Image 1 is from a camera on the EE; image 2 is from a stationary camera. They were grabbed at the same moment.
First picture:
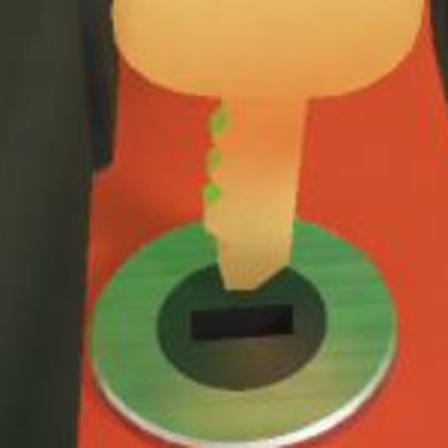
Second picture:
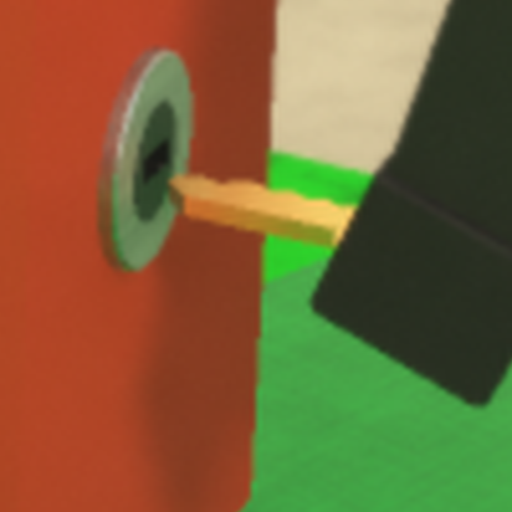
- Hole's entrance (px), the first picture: [241, 323]
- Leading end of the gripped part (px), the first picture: [239, 278]
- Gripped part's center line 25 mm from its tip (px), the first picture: [262, 35]
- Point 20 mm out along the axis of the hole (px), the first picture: [223, 130]
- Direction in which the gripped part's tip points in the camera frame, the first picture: [-0.07, 0.78, 0.62]
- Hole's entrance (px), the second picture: [155, 161]
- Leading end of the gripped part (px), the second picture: [173, 188]
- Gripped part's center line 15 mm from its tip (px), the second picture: [304, 217]
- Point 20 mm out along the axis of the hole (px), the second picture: [340, 195]
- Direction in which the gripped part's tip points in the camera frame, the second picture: [-0.86, -0.13, 0.49]
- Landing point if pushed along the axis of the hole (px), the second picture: [154, 184]
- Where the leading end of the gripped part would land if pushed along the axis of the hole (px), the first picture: [241, 297]

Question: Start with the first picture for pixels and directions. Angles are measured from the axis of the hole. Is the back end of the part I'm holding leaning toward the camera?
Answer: Yes.

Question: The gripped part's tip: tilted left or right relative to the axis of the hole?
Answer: Left

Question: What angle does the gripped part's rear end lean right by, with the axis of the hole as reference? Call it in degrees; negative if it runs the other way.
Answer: 7

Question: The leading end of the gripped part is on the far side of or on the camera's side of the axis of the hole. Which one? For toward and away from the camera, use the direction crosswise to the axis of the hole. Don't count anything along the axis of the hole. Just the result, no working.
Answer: Far side

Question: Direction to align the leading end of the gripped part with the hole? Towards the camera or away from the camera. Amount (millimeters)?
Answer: Towards, 3 mm
